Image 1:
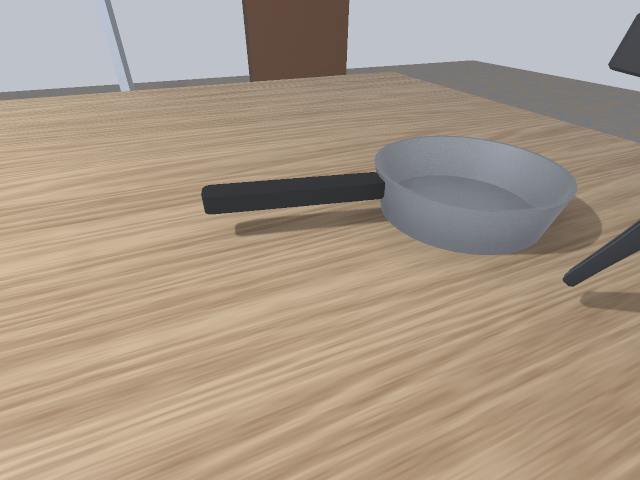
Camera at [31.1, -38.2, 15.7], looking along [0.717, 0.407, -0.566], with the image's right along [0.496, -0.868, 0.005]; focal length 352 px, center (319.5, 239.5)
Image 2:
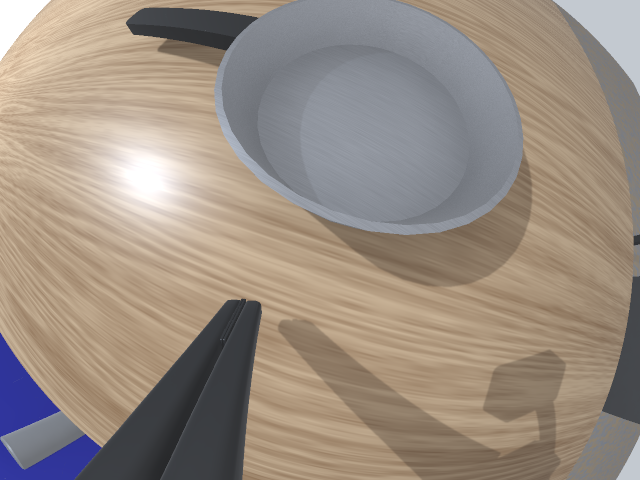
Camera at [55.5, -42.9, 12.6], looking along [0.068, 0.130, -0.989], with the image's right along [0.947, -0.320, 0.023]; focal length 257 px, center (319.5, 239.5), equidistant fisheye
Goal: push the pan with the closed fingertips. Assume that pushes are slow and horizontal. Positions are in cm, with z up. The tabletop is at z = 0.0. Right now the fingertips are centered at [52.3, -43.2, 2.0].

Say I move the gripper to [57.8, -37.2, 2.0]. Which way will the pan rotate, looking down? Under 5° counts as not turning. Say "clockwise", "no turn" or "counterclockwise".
no turn

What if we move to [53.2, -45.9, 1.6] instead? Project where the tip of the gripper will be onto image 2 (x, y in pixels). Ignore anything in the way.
[285, 357]
